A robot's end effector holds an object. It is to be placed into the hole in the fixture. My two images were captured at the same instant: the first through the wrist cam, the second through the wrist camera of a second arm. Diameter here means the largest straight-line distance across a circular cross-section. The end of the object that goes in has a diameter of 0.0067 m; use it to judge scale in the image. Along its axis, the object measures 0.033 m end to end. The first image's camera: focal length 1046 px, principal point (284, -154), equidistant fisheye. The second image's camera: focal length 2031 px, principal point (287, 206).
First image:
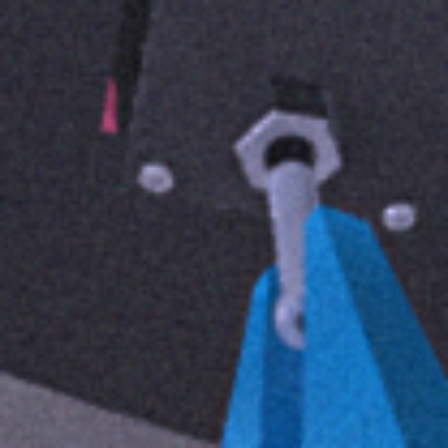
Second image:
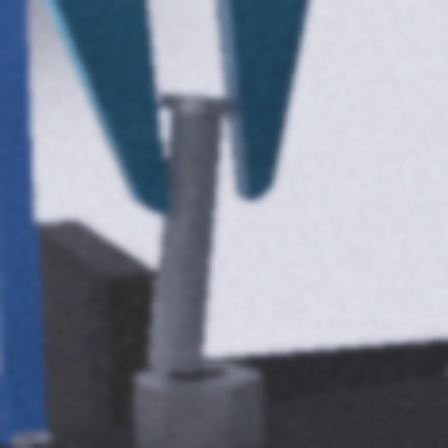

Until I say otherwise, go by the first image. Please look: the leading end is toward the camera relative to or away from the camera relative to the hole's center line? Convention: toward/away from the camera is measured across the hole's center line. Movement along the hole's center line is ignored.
Away
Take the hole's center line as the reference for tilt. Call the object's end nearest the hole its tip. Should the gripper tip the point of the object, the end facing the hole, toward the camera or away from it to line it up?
Toward the camera
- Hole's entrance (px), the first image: (290, 156)
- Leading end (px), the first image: (291, 182)
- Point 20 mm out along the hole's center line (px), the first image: (296, 246)
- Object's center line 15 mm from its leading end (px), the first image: (301, 239)
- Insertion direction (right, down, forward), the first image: [-0.03, -0.31, 0.95]
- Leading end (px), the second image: (176, 365)
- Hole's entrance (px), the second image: (197, 373)
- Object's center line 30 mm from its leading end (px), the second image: (197, 118)
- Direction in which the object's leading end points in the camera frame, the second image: [-0.09, 0.99, 0.09]
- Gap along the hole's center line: 1.6 mm
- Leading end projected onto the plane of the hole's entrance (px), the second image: (176, 378)
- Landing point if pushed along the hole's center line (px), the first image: (291, 176)
